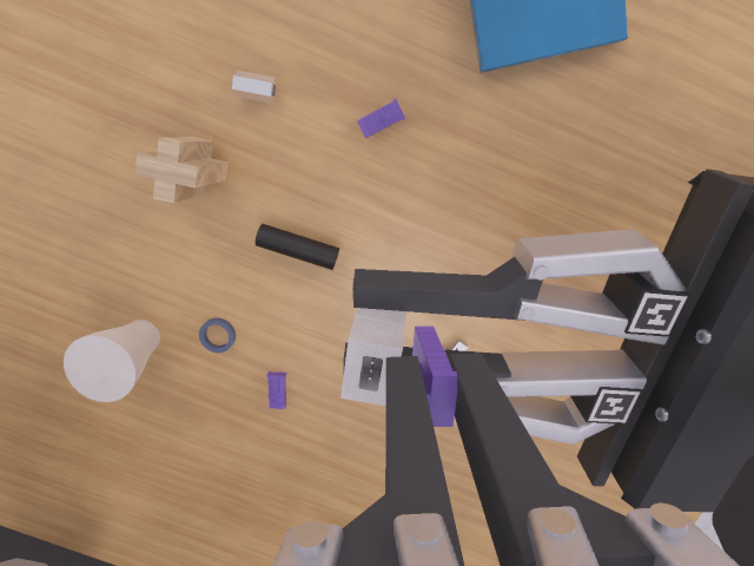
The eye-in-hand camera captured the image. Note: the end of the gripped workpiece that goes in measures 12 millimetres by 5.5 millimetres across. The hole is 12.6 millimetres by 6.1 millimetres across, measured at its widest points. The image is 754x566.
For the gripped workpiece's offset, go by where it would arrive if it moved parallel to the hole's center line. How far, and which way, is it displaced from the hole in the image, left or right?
14.0 mm right
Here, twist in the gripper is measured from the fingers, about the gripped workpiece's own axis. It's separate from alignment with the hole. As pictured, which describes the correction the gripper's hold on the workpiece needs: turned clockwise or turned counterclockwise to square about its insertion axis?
It needs to be turned counterclockwise.
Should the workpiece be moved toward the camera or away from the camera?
away from the camera
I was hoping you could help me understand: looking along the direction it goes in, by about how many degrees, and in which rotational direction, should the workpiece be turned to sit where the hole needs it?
5.0° clockwise
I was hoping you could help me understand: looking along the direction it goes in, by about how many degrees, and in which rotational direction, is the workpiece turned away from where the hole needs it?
5.0° counterclockwise
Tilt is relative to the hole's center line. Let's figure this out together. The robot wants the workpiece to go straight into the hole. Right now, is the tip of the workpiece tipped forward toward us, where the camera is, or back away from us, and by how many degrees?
Back away from us, 7.6 degrees.
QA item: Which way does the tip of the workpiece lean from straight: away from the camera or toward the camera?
The tip leans 7.6° away from the camera.
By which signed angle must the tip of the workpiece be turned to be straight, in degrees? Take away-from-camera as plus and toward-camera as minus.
-7.6°
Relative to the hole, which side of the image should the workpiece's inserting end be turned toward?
Right
